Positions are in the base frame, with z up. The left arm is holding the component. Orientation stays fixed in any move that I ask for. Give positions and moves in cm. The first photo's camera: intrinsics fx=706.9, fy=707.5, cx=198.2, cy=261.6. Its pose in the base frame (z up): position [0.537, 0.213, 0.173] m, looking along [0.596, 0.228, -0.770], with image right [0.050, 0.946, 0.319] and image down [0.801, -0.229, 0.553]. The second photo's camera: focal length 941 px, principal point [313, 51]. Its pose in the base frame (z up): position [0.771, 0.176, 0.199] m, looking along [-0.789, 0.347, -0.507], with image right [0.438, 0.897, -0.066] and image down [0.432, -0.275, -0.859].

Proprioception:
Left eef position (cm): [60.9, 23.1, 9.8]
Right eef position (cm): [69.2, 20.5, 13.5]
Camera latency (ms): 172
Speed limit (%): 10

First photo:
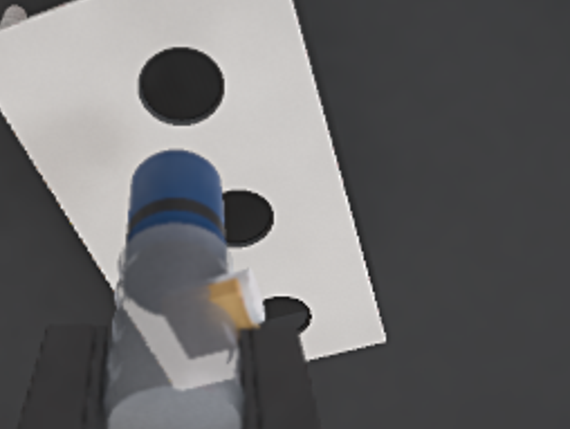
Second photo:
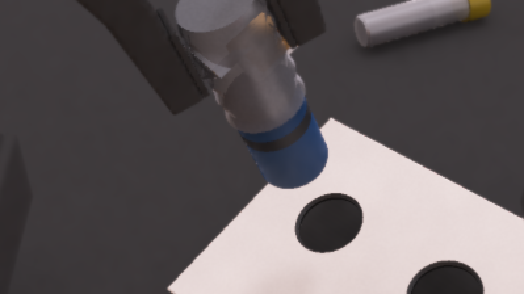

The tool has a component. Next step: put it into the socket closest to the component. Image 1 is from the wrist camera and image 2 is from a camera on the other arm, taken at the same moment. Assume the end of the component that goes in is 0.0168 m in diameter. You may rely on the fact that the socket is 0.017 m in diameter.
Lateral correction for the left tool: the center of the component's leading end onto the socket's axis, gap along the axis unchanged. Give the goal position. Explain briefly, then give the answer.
Now at [60.9, 23.1, 9.8]
Move by [-0.3, 0.1, 0.1]
x: 60.9 - 0.3 = 60.6
y: 23.1 + 0.1 = 23.2
z: 9.8 + 0.1 = 9.9
=> [60.6, 23.2, 9.9]
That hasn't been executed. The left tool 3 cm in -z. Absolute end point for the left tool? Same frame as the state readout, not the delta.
[60.9, 23.1, 6.8]
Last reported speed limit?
10%
